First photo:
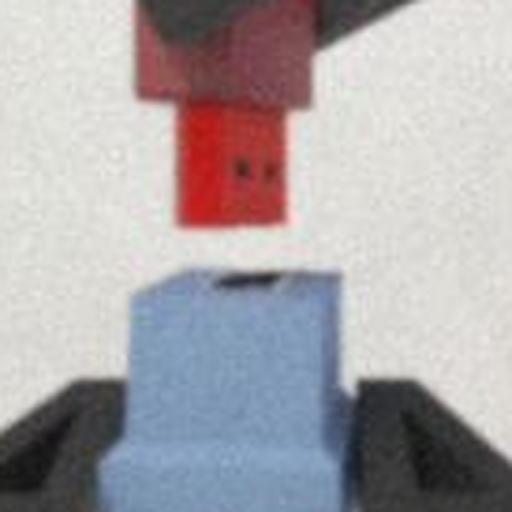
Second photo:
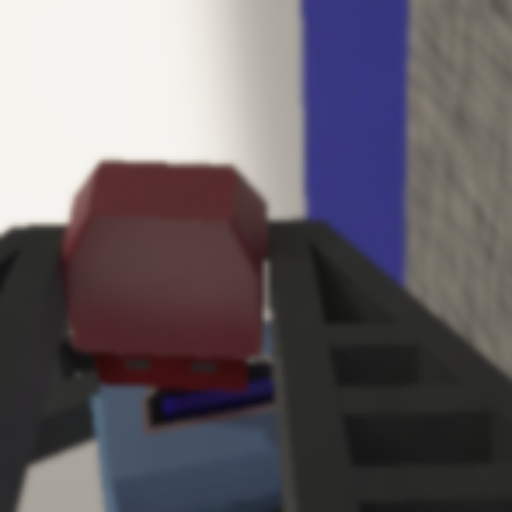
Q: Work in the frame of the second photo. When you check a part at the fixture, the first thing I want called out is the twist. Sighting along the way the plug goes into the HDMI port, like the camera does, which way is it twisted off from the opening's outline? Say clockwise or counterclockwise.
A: clockwise

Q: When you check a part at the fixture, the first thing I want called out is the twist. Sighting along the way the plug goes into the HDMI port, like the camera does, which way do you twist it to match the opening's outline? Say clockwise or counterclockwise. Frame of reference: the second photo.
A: counterclockwise

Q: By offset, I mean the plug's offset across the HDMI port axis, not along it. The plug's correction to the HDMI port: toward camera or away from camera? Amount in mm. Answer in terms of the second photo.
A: Toward camera, 1 mm.

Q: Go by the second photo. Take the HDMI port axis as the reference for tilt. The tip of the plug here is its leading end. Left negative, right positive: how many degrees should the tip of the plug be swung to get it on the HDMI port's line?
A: 2°

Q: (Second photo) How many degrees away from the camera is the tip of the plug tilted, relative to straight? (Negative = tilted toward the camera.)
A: -2°

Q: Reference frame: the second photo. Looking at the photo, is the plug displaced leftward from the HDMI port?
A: Yes
